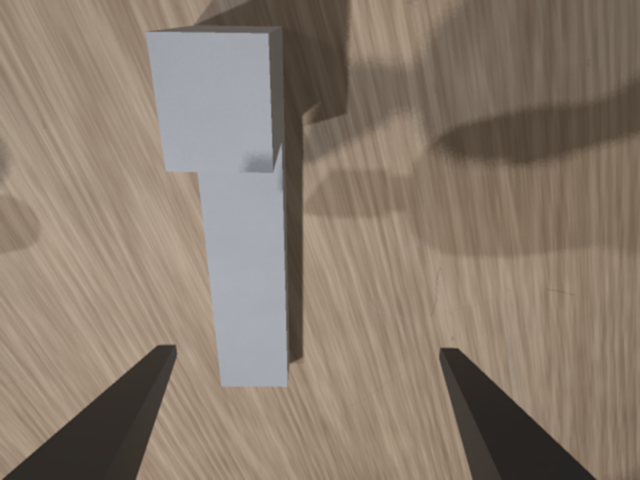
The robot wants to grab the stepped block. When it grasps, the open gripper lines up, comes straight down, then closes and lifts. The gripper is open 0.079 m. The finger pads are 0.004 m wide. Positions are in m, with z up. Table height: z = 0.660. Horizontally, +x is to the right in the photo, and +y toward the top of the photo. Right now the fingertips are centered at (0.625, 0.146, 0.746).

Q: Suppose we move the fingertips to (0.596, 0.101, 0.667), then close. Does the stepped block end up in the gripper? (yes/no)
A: yes

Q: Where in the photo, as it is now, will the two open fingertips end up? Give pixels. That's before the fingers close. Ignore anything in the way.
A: (174, 314) and (333, 316)

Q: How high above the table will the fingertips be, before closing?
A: 0.007 m
